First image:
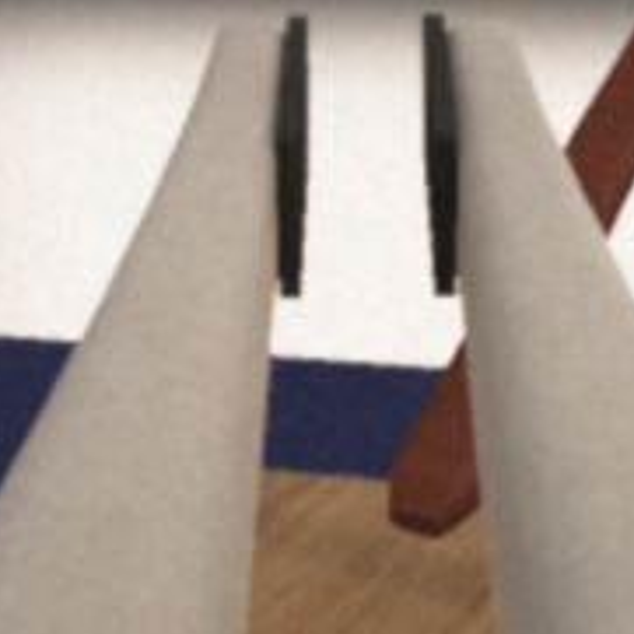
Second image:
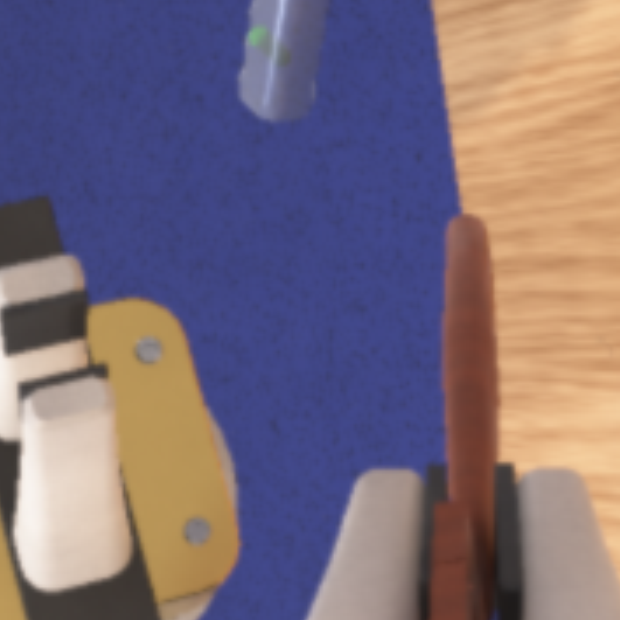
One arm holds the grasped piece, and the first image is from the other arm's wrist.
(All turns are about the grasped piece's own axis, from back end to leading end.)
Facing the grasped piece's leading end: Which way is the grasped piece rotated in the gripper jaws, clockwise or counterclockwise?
clockwise

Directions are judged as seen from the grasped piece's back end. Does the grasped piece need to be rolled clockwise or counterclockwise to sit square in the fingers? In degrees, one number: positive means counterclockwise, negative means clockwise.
-9.3

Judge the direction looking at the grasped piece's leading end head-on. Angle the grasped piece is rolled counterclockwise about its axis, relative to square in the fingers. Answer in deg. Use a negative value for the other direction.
-9.3
